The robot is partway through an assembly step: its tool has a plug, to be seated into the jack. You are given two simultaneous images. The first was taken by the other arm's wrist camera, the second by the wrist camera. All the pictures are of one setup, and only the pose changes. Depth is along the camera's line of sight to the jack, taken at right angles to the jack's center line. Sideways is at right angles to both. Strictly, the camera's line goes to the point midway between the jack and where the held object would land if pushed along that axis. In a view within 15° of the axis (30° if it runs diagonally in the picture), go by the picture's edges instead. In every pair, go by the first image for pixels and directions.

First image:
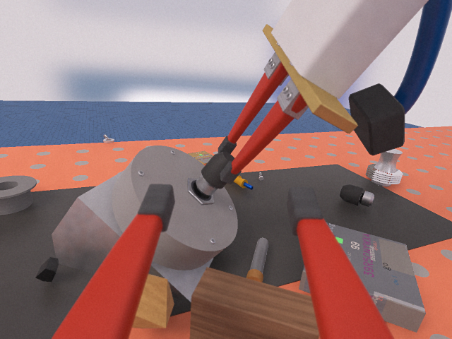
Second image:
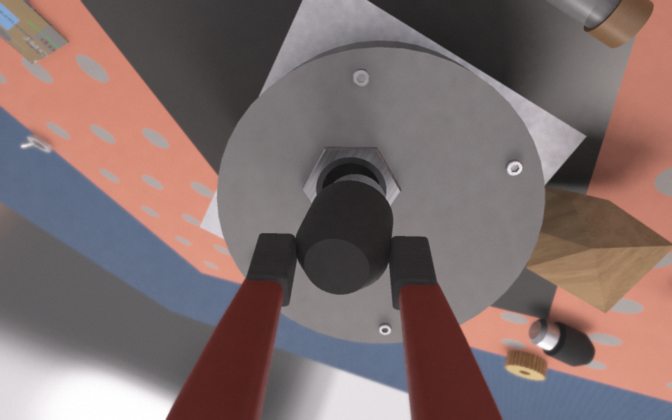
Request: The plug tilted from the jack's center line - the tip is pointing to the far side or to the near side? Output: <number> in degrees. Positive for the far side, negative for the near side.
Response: -3.3
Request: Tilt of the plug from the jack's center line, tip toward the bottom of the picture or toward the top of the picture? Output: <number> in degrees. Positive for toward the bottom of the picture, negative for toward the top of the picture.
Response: 3.6
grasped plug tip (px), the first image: [202, 189]
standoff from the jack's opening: 3.2 mm

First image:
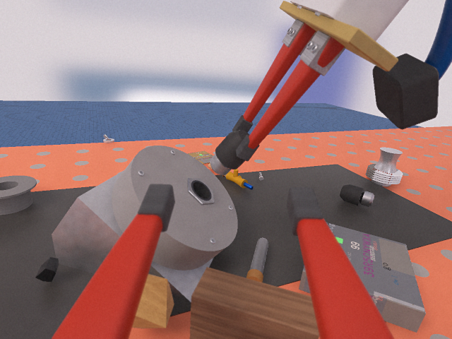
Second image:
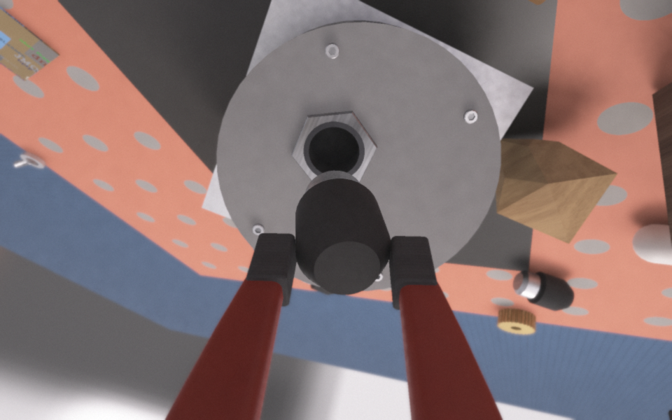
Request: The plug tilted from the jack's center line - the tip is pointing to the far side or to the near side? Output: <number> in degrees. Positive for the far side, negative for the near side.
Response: 7.3
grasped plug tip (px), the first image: [217, 168]
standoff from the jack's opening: 27.4 mm

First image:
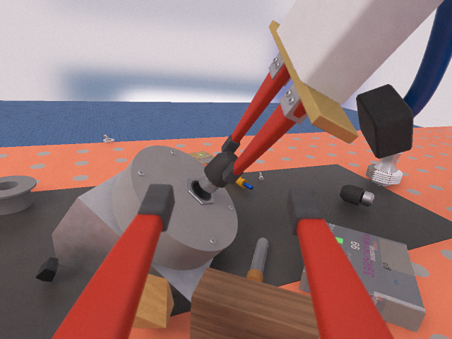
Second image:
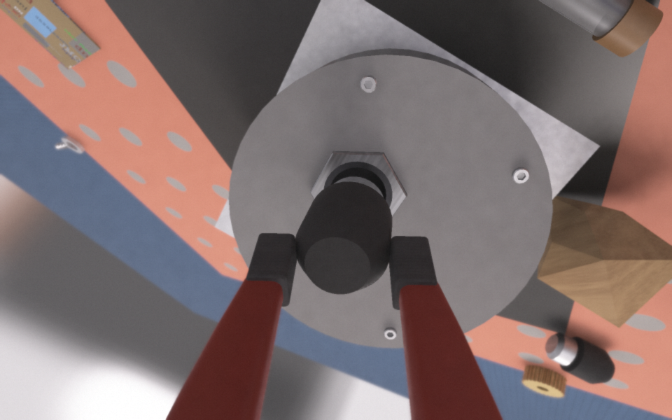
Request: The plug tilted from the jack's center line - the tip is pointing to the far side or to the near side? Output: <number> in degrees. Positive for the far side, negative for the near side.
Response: 0.2
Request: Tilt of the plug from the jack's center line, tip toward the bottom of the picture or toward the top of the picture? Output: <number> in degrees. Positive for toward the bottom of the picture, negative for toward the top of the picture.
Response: 0.4
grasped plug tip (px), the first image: [205, 186]
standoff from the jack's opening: 5.2 mm
